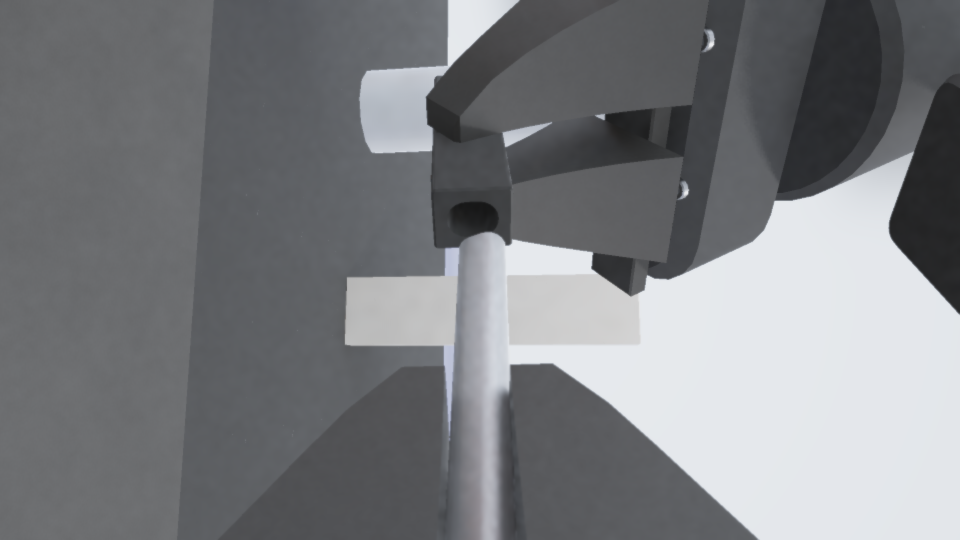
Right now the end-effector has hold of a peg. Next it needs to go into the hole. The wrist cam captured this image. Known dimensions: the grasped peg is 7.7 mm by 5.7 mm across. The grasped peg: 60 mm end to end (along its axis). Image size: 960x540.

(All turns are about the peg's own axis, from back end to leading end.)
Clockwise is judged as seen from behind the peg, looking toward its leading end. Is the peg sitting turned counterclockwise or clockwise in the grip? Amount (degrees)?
21° counterclockwise
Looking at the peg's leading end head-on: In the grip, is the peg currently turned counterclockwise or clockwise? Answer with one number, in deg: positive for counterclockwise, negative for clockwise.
-21
